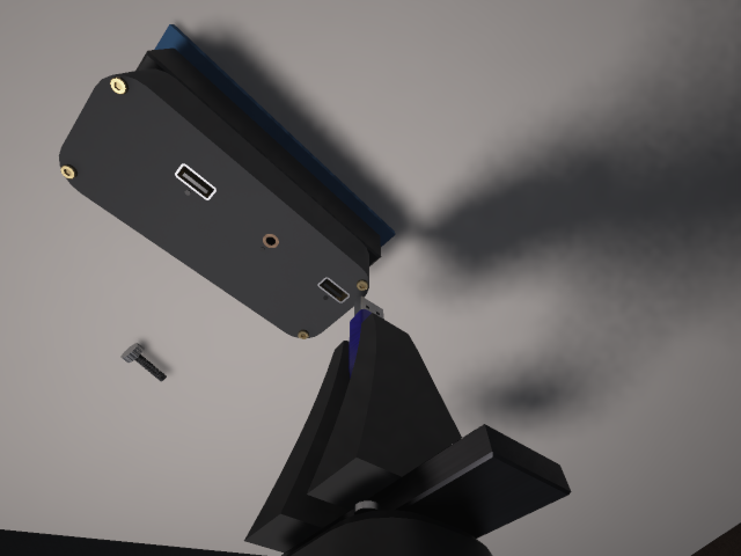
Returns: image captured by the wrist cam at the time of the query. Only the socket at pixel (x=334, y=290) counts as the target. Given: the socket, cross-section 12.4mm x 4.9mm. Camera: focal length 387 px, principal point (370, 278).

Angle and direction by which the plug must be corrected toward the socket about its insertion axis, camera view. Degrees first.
7° clockwise

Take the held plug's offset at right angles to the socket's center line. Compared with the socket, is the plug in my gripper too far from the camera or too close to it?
It's too far from the camera.

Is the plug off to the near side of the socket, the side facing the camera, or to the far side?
far

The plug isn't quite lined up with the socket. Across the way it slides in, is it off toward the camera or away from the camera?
away

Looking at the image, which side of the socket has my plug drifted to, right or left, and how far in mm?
Right, 15 mm

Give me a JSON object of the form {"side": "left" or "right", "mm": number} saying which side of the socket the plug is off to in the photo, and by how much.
{"side": "right", "mm": 15}
